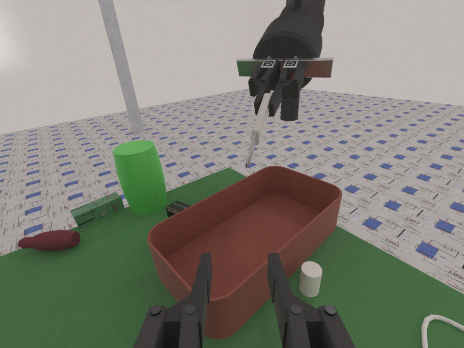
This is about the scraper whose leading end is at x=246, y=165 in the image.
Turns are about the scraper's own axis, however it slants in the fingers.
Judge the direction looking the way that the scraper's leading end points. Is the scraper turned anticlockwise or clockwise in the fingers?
Anticlockwise
